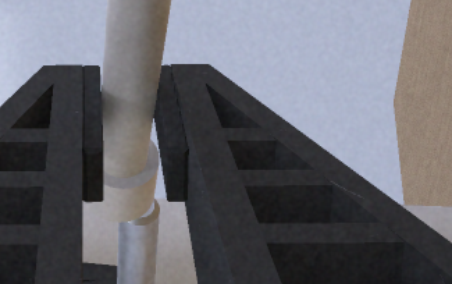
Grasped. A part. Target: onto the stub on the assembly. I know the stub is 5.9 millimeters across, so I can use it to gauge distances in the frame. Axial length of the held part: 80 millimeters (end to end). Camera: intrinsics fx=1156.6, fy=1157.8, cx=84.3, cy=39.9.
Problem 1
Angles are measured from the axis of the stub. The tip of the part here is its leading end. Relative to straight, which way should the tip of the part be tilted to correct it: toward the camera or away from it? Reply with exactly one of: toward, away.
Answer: toward

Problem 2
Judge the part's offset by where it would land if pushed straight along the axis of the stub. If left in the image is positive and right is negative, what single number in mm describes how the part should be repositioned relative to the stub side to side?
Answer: -3.0 mm

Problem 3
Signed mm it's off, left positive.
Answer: 3.0 mm

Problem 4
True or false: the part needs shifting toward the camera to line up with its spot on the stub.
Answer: False

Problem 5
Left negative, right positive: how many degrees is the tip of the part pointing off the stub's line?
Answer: -3°

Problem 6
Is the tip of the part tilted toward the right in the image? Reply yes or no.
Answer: no

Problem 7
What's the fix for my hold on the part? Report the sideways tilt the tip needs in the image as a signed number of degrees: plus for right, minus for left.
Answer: 3°
